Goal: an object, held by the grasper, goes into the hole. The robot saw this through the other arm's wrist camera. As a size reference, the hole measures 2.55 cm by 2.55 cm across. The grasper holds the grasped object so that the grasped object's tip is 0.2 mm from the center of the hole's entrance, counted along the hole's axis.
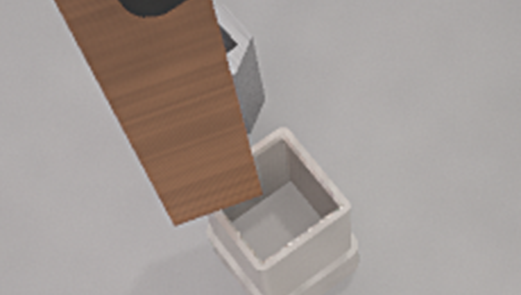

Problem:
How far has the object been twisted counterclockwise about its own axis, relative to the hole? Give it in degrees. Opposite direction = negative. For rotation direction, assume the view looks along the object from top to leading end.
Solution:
-16

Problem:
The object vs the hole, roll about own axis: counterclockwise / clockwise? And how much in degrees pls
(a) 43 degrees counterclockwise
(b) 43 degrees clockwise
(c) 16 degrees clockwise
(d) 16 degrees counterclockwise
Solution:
c

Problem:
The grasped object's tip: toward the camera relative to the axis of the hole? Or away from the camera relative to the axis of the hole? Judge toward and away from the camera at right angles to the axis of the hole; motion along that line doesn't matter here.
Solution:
Away

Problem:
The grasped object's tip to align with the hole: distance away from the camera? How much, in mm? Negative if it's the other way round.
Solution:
-12.7
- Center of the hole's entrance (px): (272, 197)

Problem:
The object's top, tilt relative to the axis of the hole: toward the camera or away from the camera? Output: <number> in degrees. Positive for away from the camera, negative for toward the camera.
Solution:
0
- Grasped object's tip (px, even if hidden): (204, 172)

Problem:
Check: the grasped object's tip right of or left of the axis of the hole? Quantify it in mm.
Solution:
15.3 mm left

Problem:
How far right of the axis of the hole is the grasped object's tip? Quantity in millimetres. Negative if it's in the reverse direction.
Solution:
-15.3

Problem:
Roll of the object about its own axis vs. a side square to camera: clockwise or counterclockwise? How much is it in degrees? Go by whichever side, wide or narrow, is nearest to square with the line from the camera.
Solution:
0 degrees
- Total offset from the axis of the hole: 19.9 mm
